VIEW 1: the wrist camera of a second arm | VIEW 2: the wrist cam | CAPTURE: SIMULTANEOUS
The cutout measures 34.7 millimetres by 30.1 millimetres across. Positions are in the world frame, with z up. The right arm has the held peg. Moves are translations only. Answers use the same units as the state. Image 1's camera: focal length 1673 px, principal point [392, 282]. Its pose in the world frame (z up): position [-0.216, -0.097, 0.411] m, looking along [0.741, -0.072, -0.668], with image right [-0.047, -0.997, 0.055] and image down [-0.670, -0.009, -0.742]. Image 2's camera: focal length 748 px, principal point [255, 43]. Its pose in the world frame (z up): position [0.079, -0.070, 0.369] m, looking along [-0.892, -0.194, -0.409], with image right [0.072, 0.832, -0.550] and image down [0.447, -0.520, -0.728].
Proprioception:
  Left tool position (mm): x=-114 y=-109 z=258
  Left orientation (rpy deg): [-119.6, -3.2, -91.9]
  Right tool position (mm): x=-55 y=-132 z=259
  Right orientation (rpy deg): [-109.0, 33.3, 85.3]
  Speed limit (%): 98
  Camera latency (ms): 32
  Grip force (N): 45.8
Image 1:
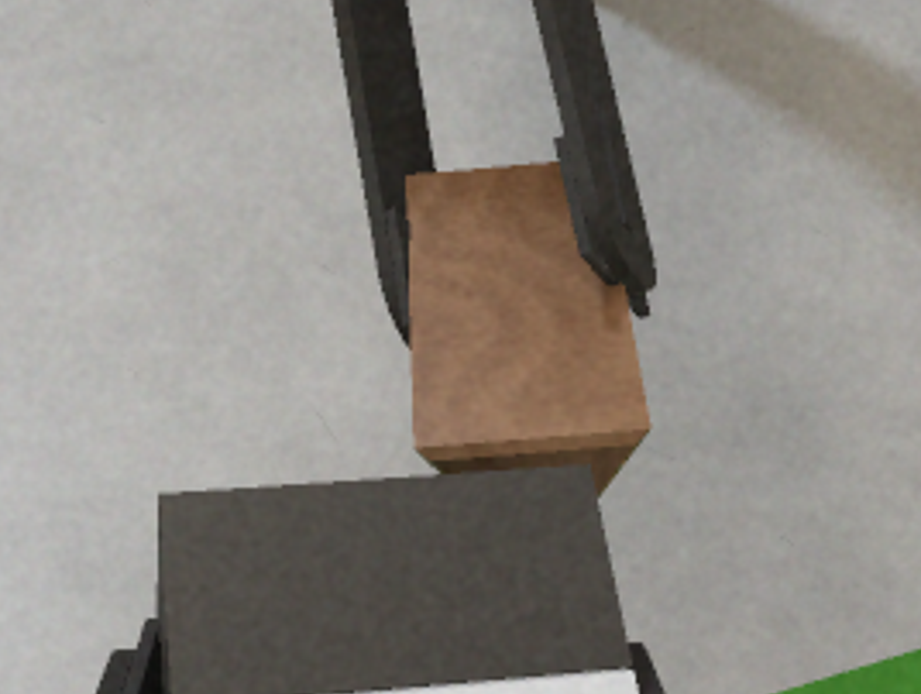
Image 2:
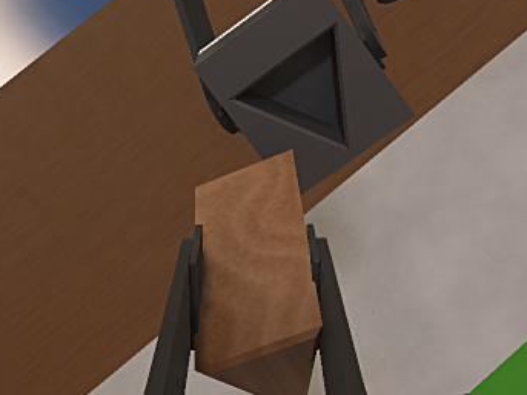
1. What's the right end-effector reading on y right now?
-132

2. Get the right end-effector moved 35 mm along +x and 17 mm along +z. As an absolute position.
x=-20 y=-132 z=276
